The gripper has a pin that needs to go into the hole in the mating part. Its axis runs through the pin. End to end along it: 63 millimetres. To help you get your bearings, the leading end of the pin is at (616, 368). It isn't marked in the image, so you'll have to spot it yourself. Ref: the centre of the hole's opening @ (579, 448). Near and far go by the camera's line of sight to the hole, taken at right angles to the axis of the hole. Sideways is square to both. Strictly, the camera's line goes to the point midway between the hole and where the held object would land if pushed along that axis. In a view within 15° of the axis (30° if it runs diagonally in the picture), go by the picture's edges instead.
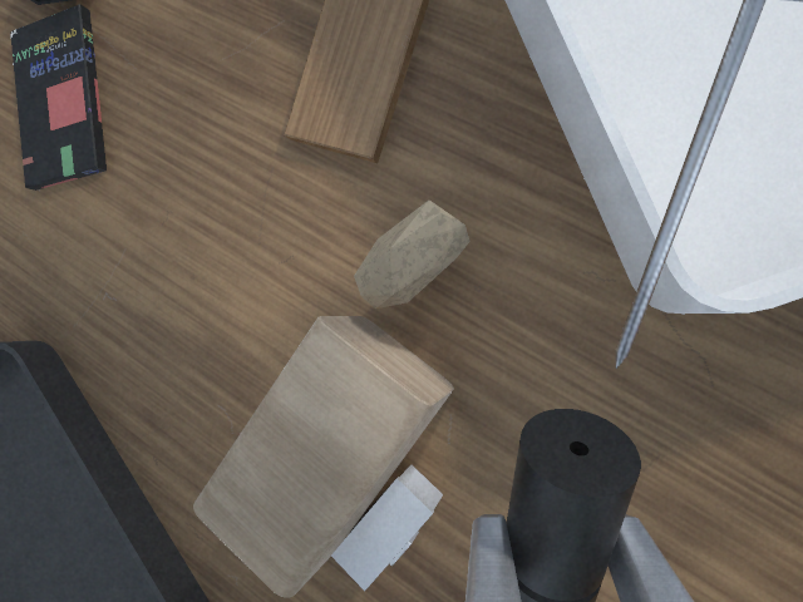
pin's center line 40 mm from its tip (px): (713, 109)
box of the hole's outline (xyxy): [569, 441, 588, 455]
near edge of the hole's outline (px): (577, 455)
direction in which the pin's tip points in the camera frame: [-0.08, 0.85, 0.53]
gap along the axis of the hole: 0.2 mm
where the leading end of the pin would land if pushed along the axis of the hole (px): (616, 368)
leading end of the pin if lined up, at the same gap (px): (579, 447)
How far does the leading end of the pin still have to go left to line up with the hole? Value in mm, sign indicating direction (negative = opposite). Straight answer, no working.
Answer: 2.1
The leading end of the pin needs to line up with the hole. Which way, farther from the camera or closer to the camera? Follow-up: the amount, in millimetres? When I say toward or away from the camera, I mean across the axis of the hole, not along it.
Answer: closer, 20.0 mm
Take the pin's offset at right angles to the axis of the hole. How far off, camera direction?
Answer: 20.0 mm too far from the camera.
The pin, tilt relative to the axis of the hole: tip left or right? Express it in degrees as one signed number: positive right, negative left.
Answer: -4
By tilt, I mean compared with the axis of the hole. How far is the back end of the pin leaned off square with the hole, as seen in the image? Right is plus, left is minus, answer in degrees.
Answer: 4°
